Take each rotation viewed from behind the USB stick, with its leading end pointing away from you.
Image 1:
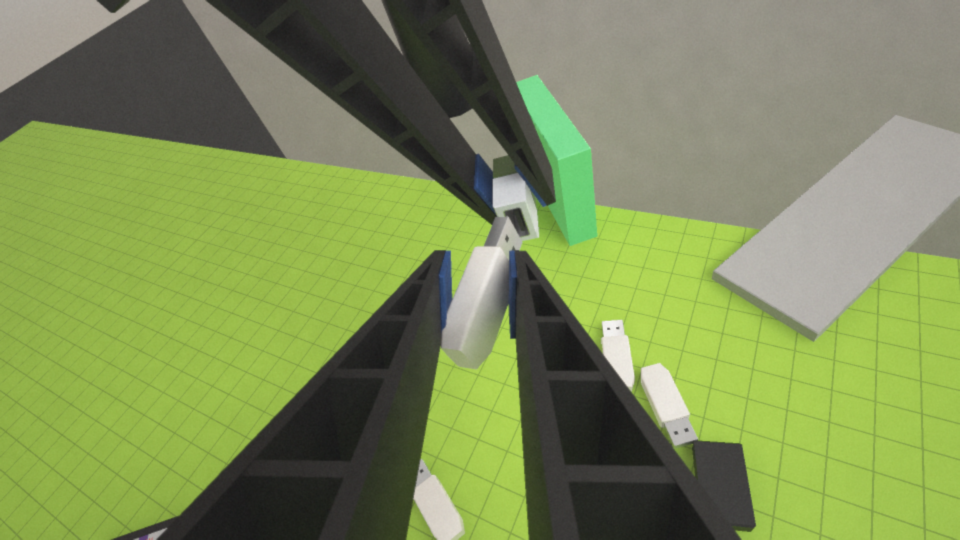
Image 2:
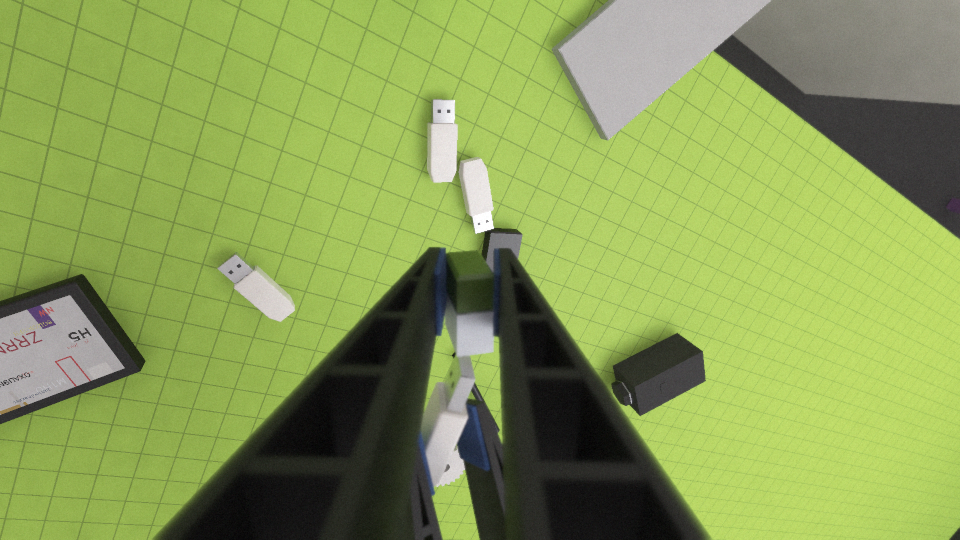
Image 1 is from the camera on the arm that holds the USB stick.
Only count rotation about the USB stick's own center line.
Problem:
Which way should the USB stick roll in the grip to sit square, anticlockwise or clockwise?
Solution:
clockwise

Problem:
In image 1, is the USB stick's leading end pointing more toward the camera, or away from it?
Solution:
away
